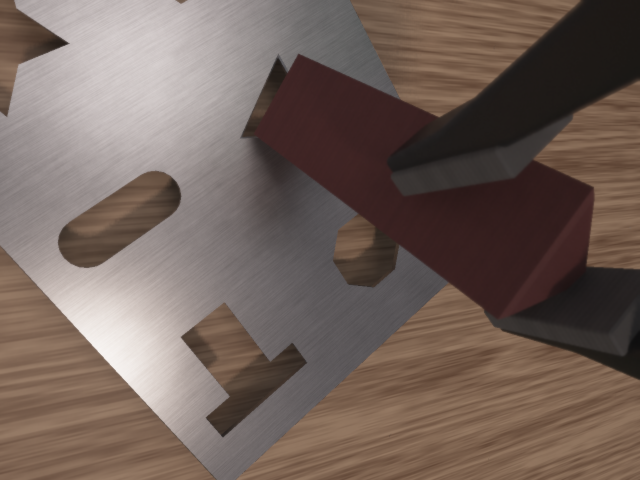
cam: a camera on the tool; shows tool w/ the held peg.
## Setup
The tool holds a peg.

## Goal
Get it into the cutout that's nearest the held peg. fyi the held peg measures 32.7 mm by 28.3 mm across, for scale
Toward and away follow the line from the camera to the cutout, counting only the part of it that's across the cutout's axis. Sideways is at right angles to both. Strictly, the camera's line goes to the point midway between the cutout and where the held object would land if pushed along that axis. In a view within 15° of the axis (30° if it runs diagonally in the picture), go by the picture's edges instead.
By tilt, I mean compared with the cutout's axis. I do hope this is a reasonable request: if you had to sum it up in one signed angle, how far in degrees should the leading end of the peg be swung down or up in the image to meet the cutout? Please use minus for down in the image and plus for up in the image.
-26°
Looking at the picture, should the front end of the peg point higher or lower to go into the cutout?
lower
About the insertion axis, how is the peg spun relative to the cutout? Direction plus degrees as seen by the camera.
CCW 2°
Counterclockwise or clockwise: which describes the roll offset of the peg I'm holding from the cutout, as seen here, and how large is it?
Counterclockwise, 2°.
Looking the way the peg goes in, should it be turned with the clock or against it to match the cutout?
With it
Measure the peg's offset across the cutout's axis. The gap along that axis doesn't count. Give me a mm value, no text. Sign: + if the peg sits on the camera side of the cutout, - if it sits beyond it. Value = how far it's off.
-1.6
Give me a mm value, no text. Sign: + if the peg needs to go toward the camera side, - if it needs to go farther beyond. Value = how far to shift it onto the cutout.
1.6
